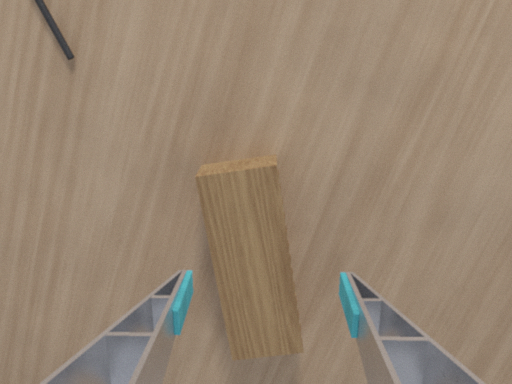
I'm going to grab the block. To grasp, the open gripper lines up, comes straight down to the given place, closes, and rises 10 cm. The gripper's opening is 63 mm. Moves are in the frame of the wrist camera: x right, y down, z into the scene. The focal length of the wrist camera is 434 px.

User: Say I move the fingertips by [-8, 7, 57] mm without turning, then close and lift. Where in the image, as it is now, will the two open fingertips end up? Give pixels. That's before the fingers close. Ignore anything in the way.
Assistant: [194, 273] and [306, 274]

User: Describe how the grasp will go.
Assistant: It's held firmly, and lifts cleanly.

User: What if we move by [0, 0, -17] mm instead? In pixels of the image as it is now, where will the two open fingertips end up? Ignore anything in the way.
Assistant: [186, 289] and [347, 292]

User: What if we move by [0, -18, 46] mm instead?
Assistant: [205, 229] and [322, 230]

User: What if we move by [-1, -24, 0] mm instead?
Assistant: [190, 226] and [336, 227]

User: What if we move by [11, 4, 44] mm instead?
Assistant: [225, 271] and [343, 273]

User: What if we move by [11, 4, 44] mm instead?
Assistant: [225, 270] and [343, 272]

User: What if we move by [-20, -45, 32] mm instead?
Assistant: [163, 179] and [288, 180]

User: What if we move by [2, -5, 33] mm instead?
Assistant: [206, 258] and [330, 259]

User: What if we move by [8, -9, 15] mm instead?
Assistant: [215, 254] and [351, 256]
